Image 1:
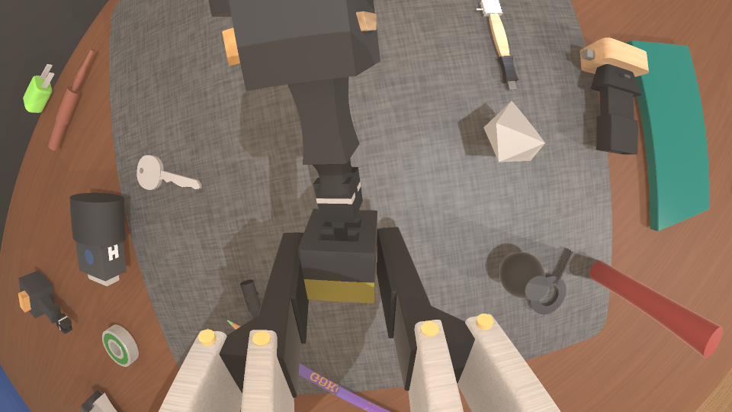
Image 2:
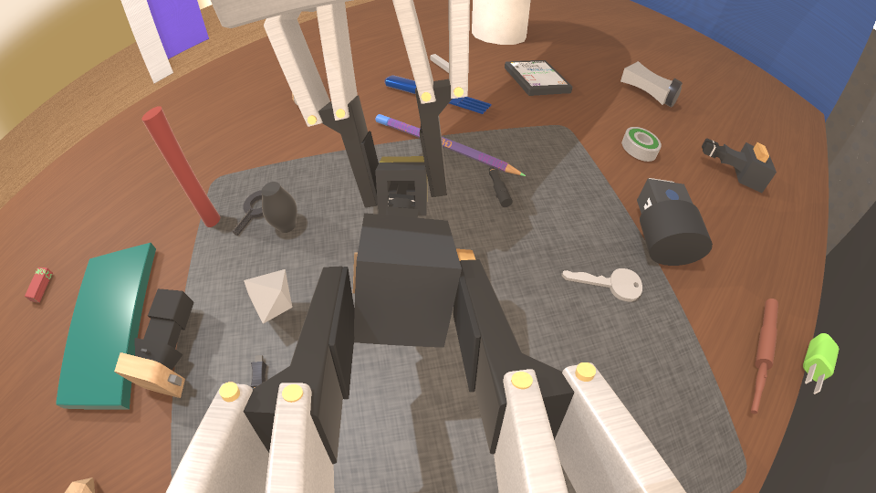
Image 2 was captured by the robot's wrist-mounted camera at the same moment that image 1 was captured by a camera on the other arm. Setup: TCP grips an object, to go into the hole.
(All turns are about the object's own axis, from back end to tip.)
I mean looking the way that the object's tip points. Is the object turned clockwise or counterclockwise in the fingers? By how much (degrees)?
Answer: 9° clockwise
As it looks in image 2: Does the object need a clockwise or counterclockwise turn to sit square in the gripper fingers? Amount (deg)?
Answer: 9° counterclockwise
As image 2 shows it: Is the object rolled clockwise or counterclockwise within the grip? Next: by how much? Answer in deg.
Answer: 9° clockwise
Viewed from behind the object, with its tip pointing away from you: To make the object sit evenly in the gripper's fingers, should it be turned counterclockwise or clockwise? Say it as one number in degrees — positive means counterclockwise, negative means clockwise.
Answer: +9
